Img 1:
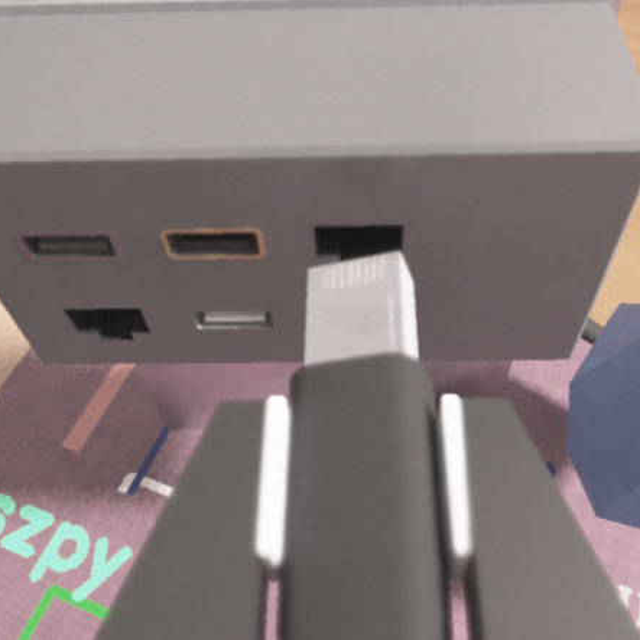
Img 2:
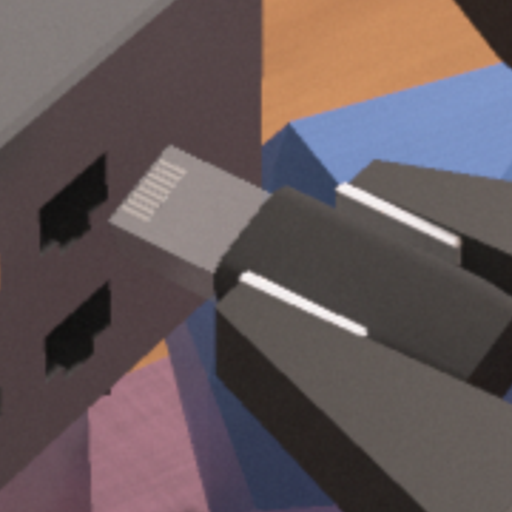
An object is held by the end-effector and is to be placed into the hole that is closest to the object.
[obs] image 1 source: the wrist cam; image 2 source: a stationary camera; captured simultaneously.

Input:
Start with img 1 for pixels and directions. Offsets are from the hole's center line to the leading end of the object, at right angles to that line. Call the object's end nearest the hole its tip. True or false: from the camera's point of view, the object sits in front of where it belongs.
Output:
True

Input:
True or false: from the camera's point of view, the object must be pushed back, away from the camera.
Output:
True

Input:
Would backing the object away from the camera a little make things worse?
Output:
No

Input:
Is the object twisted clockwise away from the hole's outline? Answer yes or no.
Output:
No
